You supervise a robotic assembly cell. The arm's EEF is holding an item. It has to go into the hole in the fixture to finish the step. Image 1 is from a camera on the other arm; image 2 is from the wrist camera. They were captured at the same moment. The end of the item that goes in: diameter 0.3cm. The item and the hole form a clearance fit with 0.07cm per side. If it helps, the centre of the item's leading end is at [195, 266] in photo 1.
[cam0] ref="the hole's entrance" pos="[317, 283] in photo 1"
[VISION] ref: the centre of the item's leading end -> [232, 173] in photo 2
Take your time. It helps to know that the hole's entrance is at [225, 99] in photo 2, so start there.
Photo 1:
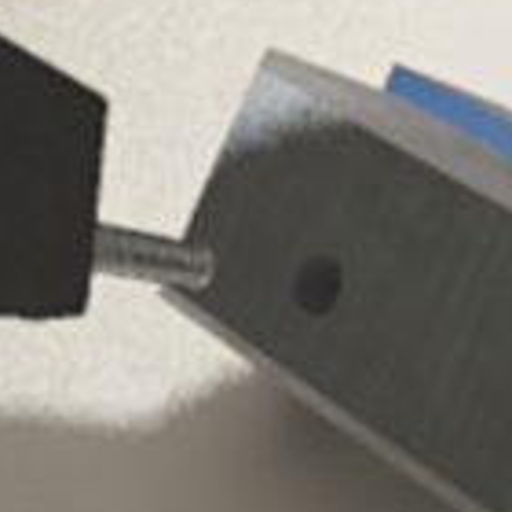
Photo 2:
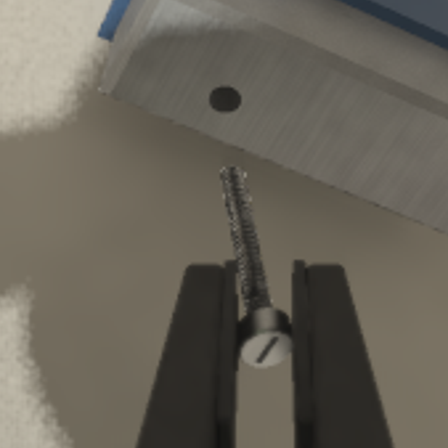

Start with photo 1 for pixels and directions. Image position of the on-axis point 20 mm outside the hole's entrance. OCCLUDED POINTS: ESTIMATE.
[103, 228]
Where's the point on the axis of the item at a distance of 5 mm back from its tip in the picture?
[148, 257]
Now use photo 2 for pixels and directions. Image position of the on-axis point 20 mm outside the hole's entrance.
[217, 206]
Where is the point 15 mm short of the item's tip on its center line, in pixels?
[252, 276]
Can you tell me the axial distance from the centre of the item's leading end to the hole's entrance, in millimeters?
13.2 mm
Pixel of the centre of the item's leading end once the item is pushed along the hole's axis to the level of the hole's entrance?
[235, 107]
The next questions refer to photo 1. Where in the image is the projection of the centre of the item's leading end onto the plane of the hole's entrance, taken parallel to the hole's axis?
[331, 300]
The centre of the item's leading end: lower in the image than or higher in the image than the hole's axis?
lower
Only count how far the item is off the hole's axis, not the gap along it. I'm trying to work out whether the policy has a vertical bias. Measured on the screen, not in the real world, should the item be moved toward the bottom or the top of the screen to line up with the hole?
Top
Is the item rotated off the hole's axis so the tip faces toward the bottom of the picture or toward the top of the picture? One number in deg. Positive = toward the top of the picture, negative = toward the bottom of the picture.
2
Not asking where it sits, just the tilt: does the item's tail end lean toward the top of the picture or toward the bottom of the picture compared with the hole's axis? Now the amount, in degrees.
down, 2°
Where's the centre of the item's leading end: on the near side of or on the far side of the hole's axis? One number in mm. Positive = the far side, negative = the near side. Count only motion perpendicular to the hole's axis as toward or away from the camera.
-1.6
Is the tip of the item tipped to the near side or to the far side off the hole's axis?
far side
